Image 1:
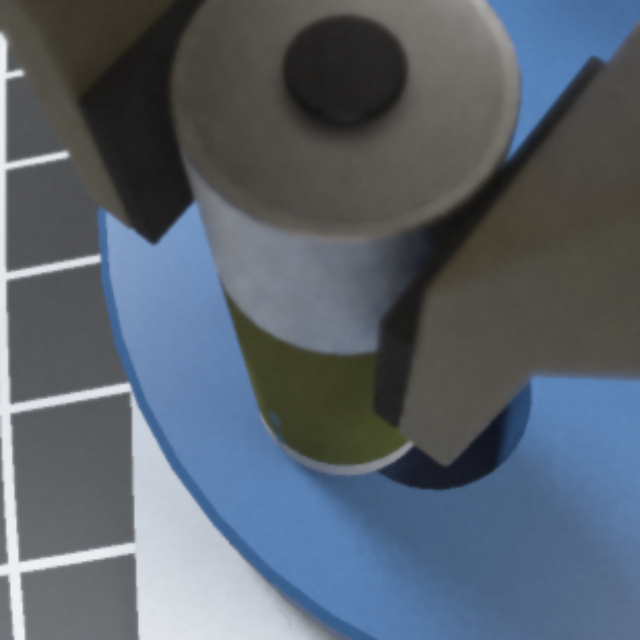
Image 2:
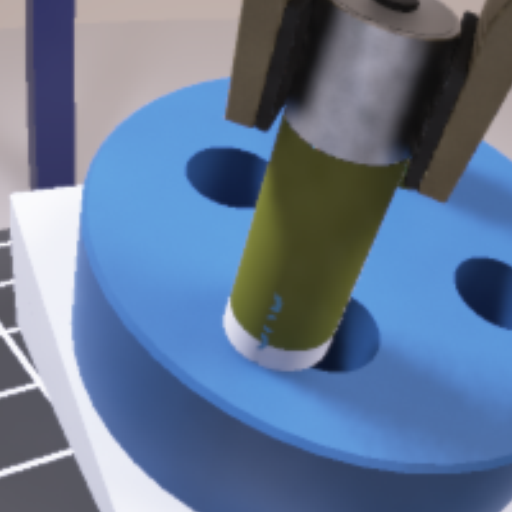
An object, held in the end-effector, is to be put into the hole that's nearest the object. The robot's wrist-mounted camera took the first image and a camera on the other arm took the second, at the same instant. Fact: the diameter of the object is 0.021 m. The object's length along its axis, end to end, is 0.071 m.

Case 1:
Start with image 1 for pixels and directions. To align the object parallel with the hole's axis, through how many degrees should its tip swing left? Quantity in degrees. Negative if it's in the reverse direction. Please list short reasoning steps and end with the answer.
Tip at [345, 388]
50 mm back along its center line: [345, 214]
If it were straight, that would be at [342, 217]
The difference has a component of 3.0 px right
At about 13.32 px/mm, that's 3.0 / 13.32 = 0.2 mm
Its rear end leans asin(0.2 / 50) = 0° that way
So: 0

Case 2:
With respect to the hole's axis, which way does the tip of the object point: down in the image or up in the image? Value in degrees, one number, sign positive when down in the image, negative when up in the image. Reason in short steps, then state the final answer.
Tip at [345, 388]
50 mm back along its center line: [345, 214]
If it were straight, that would be at [342, 217]
The difference has a component of 3.5 px up in the image
At about 12.19 px/mm, that's 3.5 / 12.19 = 0.3 mm
Its rear end leans asin(0.3 / 50) = 0° that way
So: 0

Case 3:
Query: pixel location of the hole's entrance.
[434, 392]

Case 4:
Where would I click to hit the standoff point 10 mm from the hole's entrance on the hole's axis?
[440, 369]

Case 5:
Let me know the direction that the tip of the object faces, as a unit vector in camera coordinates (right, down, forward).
[0.00, 0.35, 0.94]

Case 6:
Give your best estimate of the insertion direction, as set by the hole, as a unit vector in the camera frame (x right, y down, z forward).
[0.00, 0.34, 0.94]

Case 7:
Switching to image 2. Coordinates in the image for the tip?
[276, 329]

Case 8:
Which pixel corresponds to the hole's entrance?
[325, 326]

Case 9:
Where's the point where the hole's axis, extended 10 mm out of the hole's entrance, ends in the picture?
[339, 292]

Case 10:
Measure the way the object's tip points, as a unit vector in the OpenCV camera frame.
[-0.19, 0.66, 0.73]

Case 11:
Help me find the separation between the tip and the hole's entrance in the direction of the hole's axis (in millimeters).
0.2

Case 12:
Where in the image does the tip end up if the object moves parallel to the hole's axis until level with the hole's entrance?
[276, 330]

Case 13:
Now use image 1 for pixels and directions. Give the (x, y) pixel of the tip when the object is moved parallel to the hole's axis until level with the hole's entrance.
[345, 388]
